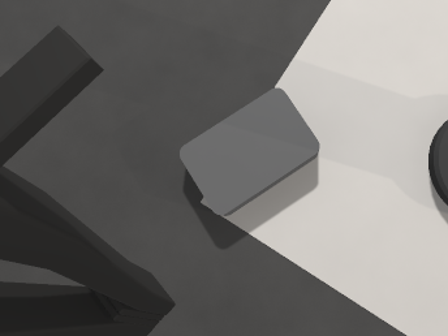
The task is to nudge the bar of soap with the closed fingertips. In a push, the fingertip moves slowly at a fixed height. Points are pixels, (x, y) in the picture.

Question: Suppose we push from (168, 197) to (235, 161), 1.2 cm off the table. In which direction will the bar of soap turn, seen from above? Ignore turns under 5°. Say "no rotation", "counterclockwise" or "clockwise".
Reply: no rotation

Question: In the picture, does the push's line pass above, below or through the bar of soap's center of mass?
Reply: Through it

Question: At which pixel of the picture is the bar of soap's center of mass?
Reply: (251, 152)

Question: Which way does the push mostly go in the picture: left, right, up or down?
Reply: right
